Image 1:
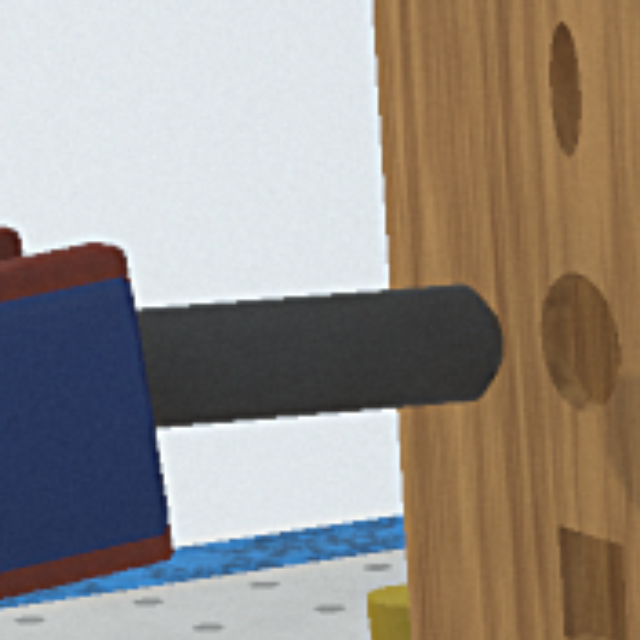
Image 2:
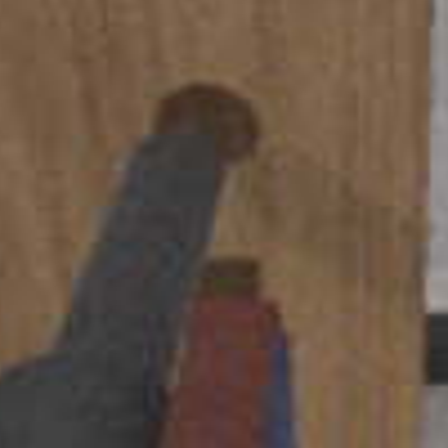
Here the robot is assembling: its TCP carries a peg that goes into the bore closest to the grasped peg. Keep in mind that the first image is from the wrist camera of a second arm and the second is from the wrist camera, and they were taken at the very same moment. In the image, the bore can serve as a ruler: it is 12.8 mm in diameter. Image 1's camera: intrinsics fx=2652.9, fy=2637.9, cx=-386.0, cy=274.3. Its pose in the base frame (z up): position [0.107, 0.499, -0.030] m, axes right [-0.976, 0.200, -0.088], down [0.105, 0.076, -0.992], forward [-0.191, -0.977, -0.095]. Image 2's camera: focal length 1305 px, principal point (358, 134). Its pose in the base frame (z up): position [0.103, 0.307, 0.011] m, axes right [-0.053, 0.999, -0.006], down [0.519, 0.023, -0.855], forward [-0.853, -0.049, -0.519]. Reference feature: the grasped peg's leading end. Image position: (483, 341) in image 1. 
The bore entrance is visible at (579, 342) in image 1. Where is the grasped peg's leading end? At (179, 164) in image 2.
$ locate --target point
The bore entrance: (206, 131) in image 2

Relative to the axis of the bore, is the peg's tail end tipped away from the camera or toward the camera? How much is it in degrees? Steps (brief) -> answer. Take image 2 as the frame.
If it were straight, the peg would be seen about 34° from end-on
It's seen about 32° from end-on
Its tail end leans 34 - 32 = 2° toward the camera, so its leading end points away from the camera
Answer: toward, 2°
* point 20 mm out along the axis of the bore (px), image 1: (375, 367)
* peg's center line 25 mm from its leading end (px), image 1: (224, 362)
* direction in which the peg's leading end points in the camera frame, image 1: [0.98, -0.07, 0.20]
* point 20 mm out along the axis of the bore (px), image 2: (176, 233)
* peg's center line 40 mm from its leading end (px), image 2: (95, 412)
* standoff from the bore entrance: 8.5 mm
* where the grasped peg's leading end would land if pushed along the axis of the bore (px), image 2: (192, 124)
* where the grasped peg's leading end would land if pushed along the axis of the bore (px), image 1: (568, 331)
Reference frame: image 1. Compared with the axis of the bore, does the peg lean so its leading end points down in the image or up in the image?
down
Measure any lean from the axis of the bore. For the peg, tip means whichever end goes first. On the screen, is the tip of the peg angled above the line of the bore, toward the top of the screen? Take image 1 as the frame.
No
